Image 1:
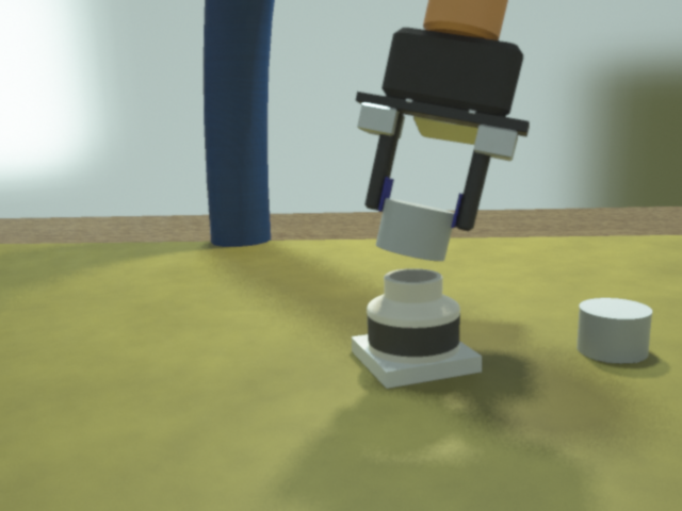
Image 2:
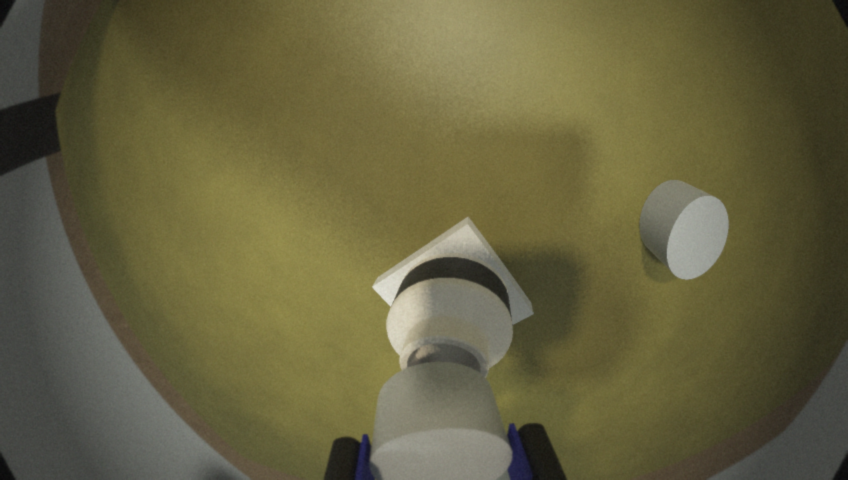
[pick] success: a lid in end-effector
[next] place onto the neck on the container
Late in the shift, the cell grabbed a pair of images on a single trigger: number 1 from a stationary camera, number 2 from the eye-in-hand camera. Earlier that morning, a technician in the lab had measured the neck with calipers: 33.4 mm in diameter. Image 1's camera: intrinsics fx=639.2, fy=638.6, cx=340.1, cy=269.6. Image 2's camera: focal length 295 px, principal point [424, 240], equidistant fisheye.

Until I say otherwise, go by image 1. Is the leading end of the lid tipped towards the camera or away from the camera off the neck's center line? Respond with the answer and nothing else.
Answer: Towards
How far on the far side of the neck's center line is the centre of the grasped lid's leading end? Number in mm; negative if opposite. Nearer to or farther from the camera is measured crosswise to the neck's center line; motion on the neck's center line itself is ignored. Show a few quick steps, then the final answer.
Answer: Image 1: leading end at [409, 252], neck at [413, 275]
Image 2: leading end at [435, 404], neck at [443, 369]
Let g be the gap along the axis, d the offset away from image 1's camera, and s the offset to the right in image 1
s ≈ -1.7 mm
In image 1 it looks 12.8 mm out along the axis: 0.97 g + 0.26 d = 12.8
In image 2 it looks 12.8 mm out along the axis: 0.76 g - 0.61 d - 0.2 s = 12.8
Solving: g = 14.0 mm, d = -3.0 mm
Answer: -3.0
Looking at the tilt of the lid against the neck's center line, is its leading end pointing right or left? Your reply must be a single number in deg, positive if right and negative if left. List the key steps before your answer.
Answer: Leading end at [409, 252]
20 mm back along its center line: [417, 218]
If it were straight, that would be at [409, 217]
The difference has a component of 8.3 px right
At about 1.81 px/mm, that's 8.3 / 1.81 = 4.6 mm
Its tail end leans asin(4.6 / 20) = 13° that way, so its leading end points left
Answer: -13
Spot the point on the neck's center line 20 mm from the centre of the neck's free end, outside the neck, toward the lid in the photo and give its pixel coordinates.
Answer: [412, 241]
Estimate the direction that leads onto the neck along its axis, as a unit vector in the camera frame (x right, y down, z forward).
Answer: [0.03, 0.97, 0.25]
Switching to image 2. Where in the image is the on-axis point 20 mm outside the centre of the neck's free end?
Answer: [436, 413]
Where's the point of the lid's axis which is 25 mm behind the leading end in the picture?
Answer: [441, 463]
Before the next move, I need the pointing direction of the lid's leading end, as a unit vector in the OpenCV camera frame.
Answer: [-0.03, -0.25, 0.97]
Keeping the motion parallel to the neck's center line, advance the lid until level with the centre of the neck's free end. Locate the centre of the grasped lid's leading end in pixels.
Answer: [440, 374]
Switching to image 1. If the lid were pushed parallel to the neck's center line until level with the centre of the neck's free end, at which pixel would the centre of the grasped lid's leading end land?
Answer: [410, 276]
